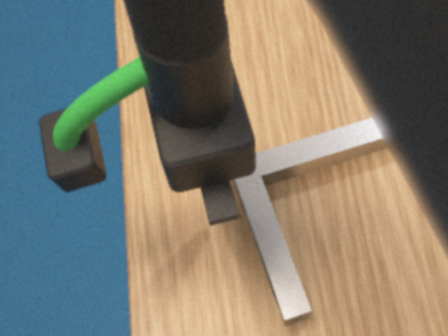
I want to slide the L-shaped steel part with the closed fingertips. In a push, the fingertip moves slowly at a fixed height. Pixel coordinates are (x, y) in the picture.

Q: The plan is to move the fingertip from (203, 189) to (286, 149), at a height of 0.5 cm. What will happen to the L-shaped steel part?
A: It slides, and turns clockwise by about 25° (seen from above).
